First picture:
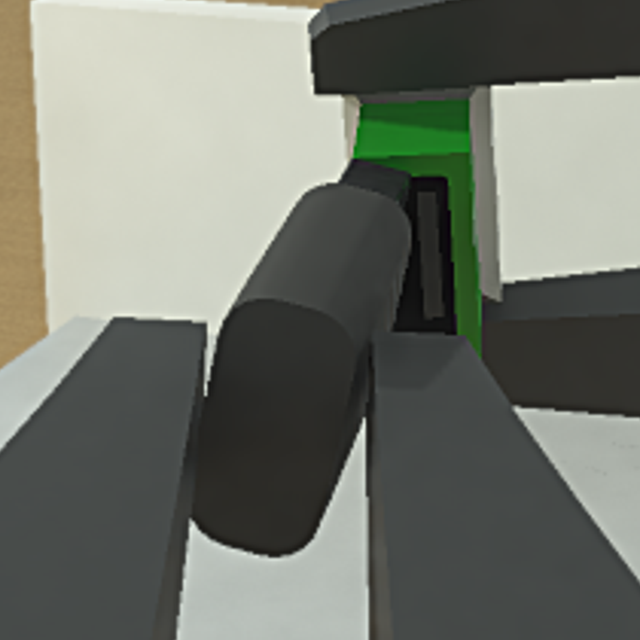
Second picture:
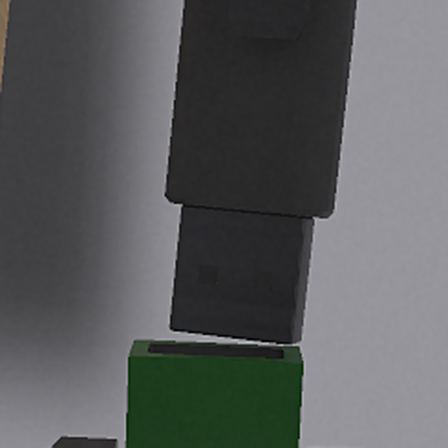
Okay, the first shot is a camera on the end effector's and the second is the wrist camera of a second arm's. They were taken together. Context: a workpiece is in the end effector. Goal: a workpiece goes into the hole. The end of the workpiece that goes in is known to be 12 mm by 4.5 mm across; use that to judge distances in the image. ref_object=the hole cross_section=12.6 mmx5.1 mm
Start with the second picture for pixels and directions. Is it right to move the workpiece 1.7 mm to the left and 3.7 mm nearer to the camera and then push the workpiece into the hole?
No. Tilt the workpiece's back end 3 degrees to the left and 6 degrees nearer to the camera, pivoting on its tip. Turn it 16 degrees anticlockwise, as seen from its back end. Then make that move, and guide it straight in.
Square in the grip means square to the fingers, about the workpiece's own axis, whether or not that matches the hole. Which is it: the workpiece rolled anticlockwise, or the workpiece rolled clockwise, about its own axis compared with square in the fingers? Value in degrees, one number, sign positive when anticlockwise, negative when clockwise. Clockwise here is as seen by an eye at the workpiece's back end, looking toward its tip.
-9
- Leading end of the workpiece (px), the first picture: (364,243)
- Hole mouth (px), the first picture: (417,259)
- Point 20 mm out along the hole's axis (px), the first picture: (409,371)
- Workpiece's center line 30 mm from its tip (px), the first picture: (288,392)
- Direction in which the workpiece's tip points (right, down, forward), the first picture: [0.20, -0.26, 0.94]
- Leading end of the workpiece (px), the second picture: (235,337)
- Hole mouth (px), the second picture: (216,350)
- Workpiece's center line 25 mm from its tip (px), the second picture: (263,71)
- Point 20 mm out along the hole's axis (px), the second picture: (226,132)
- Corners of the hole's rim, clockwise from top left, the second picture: (149,342), (283,348), (285,359), (146,353)
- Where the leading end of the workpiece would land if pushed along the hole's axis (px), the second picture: (234,344)
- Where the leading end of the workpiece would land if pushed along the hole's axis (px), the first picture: (364,239)
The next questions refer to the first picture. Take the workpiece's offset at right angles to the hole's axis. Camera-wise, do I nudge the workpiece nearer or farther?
farther
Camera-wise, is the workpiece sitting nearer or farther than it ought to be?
nearer
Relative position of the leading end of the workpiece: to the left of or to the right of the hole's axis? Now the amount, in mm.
Left, 3.9 mm
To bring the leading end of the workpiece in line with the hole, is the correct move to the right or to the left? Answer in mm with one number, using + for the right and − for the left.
3.9
